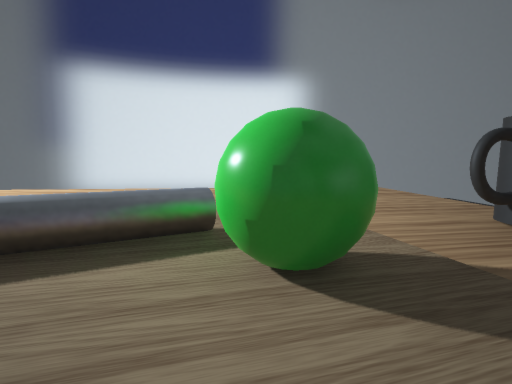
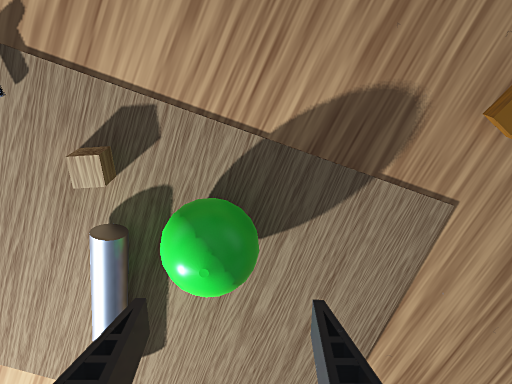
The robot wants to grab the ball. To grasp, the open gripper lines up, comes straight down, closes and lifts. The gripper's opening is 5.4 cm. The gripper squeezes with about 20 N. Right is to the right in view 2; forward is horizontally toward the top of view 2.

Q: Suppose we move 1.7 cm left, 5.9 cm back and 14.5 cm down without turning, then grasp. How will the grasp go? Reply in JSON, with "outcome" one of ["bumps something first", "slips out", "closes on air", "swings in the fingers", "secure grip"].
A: {"outcome": "bumps something first"}

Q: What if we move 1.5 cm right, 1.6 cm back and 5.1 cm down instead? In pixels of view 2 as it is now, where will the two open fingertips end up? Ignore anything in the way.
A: [211, 273] and [329, 274]

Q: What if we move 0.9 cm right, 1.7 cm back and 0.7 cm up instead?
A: [175, 371] and [339, 372]

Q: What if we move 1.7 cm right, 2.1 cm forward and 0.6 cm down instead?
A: [199, 252] and [366, 253]

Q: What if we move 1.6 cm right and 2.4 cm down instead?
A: [205, 276] and [345, 277]

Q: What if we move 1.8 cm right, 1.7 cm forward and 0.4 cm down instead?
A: [200, 264] and [367, 266]
